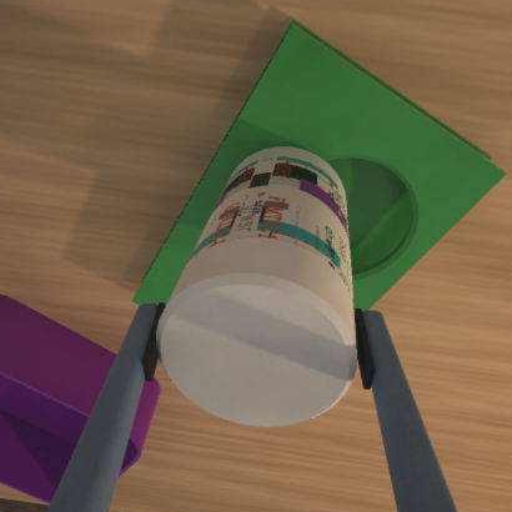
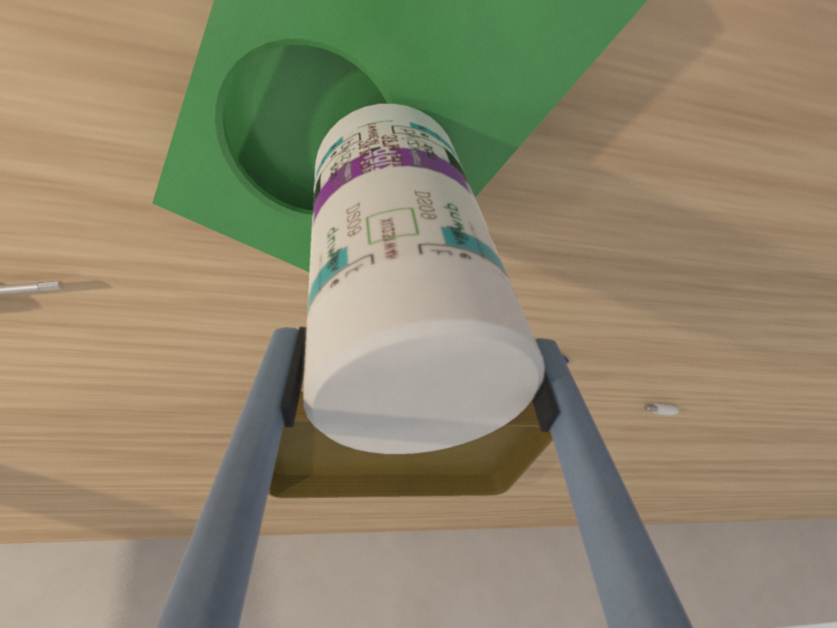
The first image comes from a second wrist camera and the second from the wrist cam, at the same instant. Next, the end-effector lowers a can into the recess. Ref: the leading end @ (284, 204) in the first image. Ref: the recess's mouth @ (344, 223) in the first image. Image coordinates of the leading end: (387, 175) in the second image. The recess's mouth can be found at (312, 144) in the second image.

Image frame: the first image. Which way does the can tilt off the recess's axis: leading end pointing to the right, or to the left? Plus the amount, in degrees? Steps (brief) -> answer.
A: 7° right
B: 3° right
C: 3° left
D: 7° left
Leading end at (284, 204)
50 mm back along its center line: (273, 261)
If it were straight, that would be at (280, 266)
The difference has a component of 7.3 px to the left
At about 2.71 px/mm, that's 7.3 / 2.71 = 2.7 mm
Its tail end leans asin(2.7 / 50) = 3° that way, so its leading end points to the right
So: B
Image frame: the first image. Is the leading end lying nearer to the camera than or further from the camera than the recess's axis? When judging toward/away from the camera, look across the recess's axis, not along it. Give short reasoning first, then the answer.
The first image: leading end at (284, 204), recess at (344, 223)
The second image: leading end at (387, 175), recess at (312, 144)
Let g be the gap along the axis, d the offset away from the first image's camera, and s the offset to the right in the first image
s ≈ -26.8 mm
In the first image it looks -13.2 mm out along the axis: 0.5 g + 0.86 d + 0.11 s = -13.2
In the second image it looks 1.7 mm out along the axis: 0.41 g - 0.83 d + 0.38 s = 1.7
Solving: g = 2.2 mm, d = -13.2 mm
So: Nearer
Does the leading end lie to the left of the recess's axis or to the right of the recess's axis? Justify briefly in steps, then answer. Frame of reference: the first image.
Leading end at (284, 204), recess at (344, 223)
Gap along the axis ≈ 2.0 mm
Pushed straight in, it lands at (284, 202)
Its miss has a component of 58.2 px to the left
Scale that way ≈ 2.17 px/mm
Offset = 58.2 / 2.17 = 26.8 mm
So: Left
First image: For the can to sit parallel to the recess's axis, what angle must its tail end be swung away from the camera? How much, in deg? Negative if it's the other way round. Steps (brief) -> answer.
If it were straight, the can would be seen about 27° from end-on
It's seen about 25° from end-on
Its tail end leans 27 - 25 = 2° nearer to the camera, so its leading end points further from the camera
So: 2
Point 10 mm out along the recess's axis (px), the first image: (345, 234)
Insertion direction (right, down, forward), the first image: [0.09, -0.56, 0.82]
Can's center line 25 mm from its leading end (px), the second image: (393, 211)
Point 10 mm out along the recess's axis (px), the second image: (309, 156)
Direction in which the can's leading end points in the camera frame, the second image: [-0.14, -0.74, 0.66]
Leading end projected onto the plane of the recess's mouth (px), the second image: (387, 172)
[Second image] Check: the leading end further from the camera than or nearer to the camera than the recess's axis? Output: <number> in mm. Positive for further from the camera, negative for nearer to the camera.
7.1
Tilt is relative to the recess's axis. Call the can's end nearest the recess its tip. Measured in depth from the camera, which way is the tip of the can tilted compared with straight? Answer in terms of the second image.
Toward the camera
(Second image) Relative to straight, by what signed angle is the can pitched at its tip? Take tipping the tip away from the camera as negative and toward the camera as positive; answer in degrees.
+2°
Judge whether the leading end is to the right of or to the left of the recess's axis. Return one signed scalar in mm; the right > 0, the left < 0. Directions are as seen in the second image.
29.0
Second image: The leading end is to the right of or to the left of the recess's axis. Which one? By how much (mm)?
29.0 mm right
